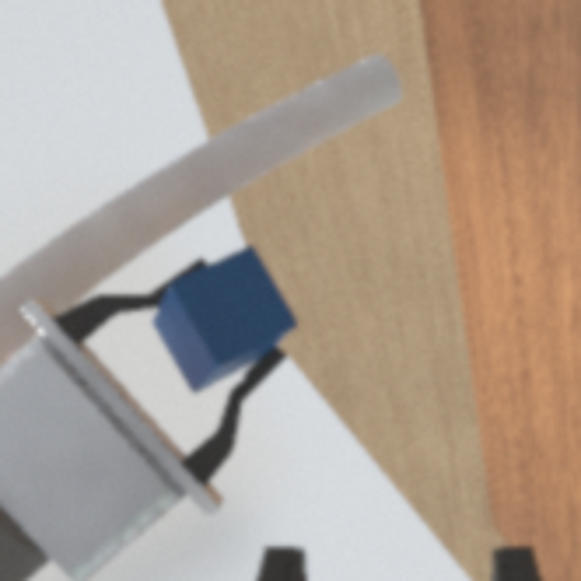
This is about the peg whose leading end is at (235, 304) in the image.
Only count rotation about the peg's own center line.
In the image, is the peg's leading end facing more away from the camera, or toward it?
Toward

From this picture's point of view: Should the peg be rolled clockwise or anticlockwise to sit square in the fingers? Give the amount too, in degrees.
Anticlockwise, 13°

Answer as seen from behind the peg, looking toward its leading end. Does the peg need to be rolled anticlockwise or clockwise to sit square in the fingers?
Clockwise
